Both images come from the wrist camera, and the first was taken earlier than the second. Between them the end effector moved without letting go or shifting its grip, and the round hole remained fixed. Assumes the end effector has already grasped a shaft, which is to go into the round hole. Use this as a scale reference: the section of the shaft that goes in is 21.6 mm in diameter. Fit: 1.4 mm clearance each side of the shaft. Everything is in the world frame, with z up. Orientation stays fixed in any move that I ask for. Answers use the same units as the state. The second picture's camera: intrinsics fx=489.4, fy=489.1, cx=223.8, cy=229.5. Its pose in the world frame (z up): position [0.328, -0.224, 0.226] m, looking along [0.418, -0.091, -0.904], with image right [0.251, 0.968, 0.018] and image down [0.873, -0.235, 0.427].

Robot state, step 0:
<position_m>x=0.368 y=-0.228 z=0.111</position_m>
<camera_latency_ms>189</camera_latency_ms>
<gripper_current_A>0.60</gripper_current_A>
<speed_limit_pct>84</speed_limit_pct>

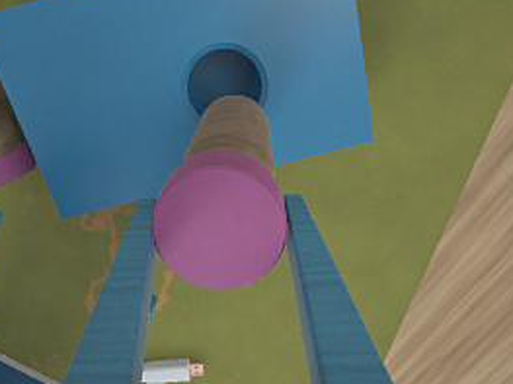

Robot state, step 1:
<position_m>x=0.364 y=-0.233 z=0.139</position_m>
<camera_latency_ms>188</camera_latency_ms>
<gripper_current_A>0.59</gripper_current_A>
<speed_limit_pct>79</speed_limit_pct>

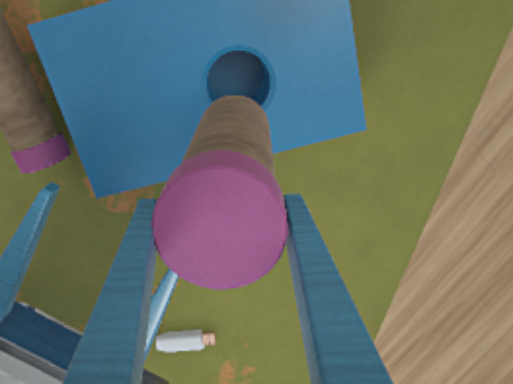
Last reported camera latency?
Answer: 188 ms

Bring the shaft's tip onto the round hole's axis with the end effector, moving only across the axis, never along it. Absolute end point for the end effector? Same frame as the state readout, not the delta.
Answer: x=0.357 y=-0.228 z=0.139

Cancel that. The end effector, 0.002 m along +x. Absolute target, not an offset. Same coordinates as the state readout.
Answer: x=0.366 y=-0.233 z=0.139
